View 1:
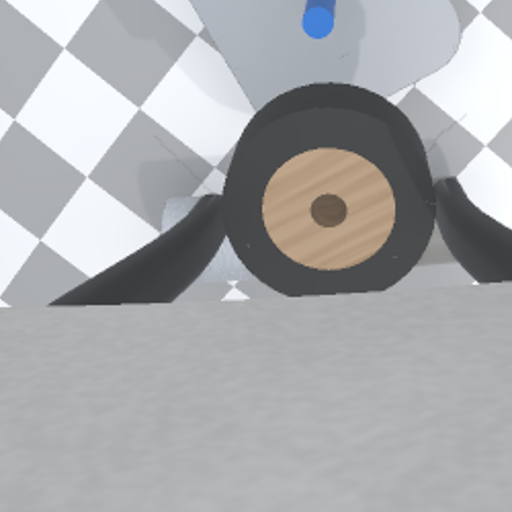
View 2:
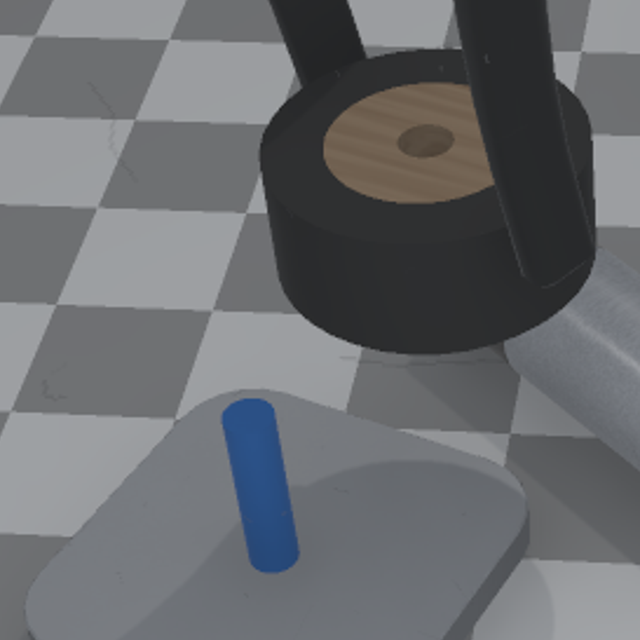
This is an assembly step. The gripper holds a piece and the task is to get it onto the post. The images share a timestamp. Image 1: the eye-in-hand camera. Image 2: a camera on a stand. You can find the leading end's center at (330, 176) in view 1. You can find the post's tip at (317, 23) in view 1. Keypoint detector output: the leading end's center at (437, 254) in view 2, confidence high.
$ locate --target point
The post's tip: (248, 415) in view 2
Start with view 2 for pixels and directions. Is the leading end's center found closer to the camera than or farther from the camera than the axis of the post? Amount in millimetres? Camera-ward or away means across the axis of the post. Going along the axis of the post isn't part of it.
14 mm farther
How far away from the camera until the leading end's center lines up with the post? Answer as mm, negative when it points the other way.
-14
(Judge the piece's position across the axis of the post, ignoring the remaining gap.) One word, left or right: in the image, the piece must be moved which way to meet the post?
left
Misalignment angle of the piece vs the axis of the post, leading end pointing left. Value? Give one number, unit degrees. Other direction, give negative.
0
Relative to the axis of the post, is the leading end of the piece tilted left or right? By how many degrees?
0°
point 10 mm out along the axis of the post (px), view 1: (316, 34)
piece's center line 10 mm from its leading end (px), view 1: (329, 195)
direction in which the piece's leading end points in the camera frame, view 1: [-0.07, -0.32, 0.95]
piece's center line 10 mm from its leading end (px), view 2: (430, 189)
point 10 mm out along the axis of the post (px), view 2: (236, 352)
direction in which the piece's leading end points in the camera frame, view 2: [0.03, 0.73, 0.69]
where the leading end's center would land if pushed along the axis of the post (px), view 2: (443, 312)
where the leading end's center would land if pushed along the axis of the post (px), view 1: (330, 159)
